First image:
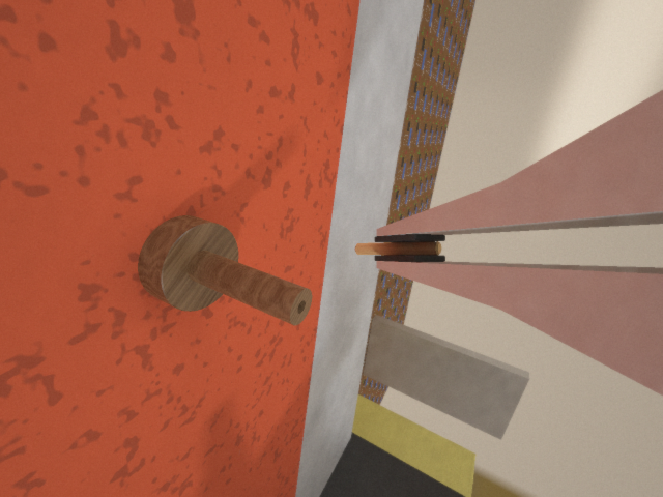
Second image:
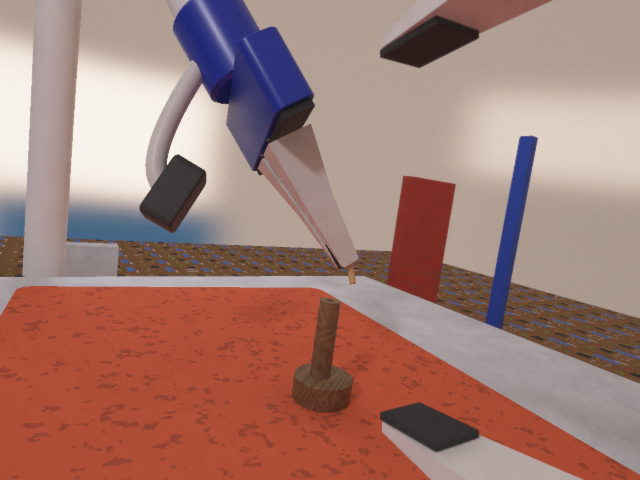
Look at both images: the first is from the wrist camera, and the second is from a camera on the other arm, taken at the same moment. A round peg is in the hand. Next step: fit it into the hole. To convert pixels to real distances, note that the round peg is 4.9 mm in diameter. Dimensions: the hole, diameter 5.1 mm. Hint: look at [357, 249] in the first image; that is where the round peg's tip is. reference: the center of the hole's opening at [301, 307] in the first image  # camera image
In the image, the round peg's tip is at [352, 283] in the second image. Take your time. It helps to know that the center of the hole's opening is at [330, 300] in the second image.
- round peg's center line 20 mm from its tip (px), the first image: [401, 248]
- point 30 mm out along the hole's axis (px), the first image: [377, 338]
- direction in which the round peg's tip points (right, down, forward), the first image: [-0.78, 0.00, 0.63]
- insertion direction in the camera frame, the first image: [-0.87, -0.26, 0.42]
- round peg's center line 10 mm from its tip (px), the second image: [350, 270]
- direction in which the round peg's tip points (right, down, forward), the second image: [0.16, 0.98, -0.08]
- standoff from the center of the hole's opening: 7.0 mm
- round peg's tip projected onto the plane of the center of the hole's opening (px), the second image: [351, 293]
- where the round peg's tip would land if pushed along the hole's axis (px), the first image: [342, 244]
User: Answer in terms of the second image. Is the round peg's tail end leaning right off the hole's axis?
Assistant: no
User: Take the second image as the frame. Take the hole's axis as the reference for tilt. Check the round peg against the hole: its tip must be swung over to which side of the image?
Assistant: Left
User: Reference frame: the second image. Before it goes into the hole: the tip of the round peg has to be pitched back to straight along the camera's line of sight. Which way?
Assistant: Away from the lens
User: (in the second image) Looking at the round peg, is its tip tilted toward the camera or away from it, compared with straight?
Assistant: toward
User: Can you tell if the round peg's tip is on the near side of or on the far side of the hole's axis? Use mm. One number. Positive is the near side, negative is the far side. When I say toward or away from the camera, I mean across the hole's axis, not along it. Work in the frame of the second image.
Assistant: -30.5
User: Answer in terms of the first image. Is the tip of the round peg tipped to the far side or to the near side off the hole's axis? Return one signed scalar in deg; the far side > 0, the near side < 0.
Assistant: 16.5
